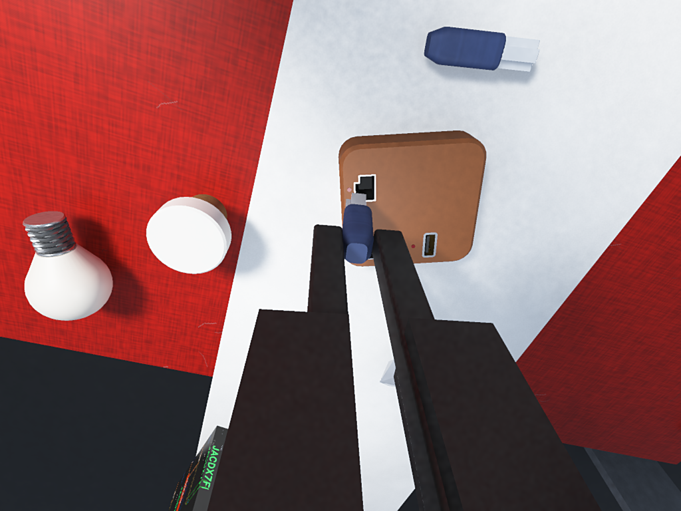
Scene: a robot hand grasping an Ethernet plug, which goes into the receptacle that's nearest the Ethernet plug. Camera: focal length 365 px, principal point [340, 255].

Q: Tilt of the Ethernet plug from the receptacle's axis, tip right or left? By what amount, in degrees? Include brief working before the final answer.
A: Tip at [357, 204]
30 mm back along its center line: [356, 234]
If it were straight, that would be at [362, 234]
The difference has a component of 5.4 px left
At about 2.5 px/mm, that's 5.4 / 2.5 = 2.2 mm
Its back end leans asin(2.2 / 30) = 4° that way, so its tip points right
Answer: right, 4 deg

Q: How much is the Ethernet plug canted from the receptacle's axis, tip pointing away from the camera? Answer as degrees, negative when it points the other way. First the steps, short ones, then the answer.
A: Tip at [357, 204]
30 mm back along its center line: [356, 234]
If it were straight, that would be at [362, 234]
The difference has a component of 1.1 px closer to the camera
At about 2.2 px/mm, that's 1.1 / 2.2 = 0.5 mm
Its back end leans asin(0.5 / 30) = 1° that way, so its tip points farther from the camera
Answer: 1

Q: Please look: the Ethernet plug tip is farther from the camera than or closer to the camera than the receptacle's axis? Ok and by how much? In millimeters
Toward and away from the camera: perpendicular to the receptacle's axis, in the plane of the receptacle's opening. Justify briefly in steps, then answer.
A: Tip at [357, 204], receptacle at [367, 188]
Gap along the axis ≈ 2.8 mm
Pushed straight in, it lands at [356, 202]
Its miss has a component of 11.4 px farther from the camera
Scale that way ≈ 1.98 px/mm
Offset = 11.4 / 1.98 = 5.8 mm
Answer: farther, 5.8 mm

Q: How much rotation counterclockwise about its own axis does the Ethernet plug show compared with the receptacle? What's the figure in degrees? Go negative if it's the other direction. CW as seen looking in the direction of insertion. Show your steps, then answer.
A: Across its tip, its midline runs from [348, 203] to [366, 205]
Matched to the receptacle, that would run from [348, 205] to [366, 204]
So it's rolled about 9° clockwise
Answer: -9

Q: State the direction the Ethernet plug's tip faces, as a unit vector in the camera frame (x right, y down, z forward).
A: [0.05, -0.52, 0.86]

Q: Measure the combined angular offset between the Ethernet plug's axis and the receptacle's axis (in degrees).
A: 4 deg
